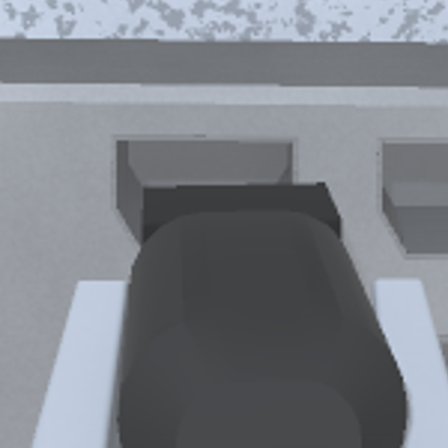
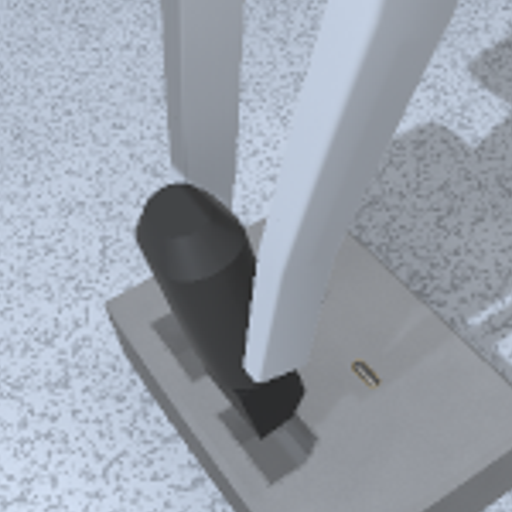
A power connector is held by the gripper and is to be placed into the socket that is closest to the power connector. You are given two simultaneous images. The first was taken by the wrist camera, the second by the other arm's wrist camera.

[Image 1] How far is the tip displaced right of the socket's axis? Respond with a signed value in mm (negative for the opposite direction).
4
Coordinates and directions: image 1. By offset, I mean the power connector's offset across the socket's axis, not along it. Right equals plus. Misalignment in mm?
4 mm
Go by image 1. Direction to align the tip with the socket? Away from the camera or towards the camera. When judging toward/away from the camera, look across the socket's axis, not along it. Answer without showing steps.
towards
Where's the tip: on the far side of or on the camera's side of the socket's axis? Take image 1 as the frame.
far side
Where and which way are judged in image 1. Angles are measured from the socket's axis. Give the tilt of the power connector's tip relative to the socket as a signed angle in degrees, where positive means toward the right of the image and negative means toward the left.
-3°
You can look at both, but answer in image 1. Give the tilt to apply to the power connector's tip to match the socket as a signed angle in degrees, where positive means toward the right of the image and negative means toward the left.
+3°
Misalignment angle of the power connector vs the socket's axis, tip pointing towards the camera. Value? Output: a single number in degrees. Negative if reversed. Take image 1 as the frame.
-7
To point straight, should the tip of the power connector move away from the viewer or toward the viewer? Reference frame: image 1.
toward
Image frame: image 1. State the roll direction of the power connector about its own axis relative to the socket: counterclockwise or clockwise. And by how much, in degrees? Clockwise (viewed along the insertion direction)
1° counterclockwise
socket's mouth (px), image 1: (204, 196)
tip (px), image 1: (234, 242)
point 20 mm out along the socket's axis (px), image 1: (198, 261)
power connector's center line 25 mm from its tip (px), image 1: (246, 313)
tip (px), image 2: (260, 389)
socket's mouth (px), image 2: (270, 431)
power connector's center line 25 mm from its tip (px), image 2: (227, 319)
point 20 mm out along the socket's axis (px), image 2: (258, 380)
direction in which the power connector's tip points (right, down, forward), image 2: [0.13, 0.61, 0.78]
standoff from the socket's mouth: 11 mm
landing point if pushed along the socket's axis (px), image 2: (267, 416)
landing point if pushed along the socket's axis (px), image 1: (235, 209)
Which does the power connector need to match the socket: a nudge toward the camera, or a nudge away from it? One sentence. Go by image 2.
It needs a nudge toward the camera.
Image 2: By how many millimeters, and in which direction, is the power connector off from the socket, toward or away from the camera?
5 mm away from the camera
